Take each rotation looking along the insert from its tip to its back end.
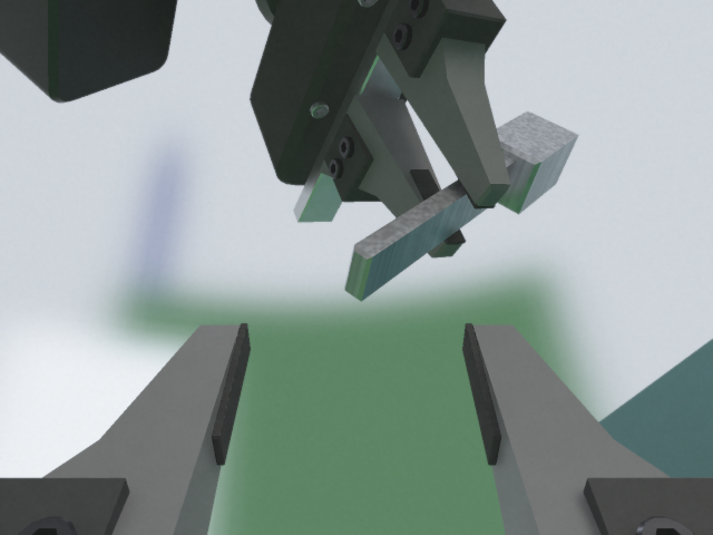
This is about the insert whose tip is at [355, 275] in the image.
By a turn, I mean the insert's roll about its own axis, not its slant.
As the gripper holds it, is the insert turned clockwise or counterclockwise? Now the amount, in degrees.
Counterclockwise, 16 degrees
